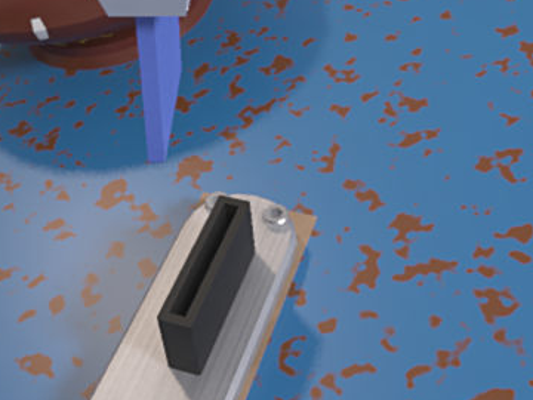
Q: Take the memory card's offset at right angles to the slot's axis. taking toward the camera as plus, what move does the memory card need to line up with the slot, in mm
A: -4.3 mm
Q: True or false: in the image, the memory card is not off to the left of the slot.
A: False
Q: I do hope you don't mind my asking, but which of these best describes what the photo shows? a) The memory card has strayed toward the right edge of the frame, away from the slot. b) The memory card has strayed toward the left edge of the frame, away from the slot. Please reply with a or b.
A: b
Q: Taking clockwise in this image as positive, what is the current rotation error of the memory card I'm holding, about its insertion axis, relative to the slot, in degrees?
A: -19°
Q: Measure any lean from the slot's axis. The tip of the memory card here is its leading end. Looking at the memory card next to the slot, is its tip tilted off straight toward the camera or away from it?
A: Its tip is tilted off toward the camera.
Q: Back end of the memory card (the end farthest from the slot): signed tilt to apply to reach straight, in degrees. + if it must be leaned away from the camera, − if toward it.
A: -8°
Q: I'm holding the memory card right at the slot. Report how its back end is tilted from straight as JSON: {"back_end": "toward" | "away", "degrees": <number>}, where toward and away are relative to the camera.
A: {"back_end": "away", "degrees": 8}
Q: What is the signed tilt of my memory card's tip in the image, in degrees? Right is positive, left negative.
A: -5°
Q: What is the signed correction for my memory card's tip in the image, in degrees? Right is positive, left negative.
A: 5°
